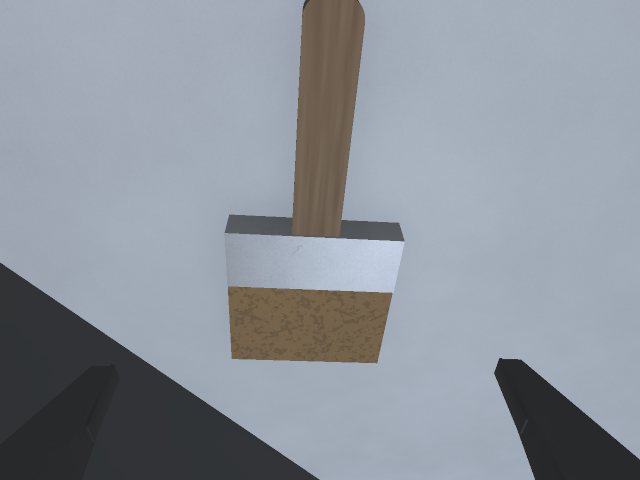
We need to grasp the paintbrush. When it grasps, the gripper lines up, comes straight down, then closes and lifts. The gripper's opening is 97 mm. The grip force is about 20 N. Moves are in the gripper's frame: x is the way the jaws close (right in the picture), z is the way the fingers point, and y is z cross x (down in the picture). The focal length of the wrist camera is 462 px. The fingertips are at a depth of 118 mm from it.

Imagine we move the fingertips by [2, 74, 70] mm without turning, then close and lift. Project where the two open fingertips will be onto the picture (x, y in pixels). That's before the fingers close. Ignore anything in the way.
[209, 353] and [414, 351]

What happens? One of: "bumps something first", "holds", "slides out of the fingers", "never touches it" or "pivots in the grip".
holds

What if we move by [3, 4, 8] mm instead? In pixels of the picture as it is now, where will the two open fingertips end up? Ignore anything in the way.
[142, 355] and [495, 350]

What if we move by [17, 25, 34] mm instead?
[216, 340] and [494, 336]

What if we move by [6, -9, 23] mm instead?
[158, 283] and [498, 280]
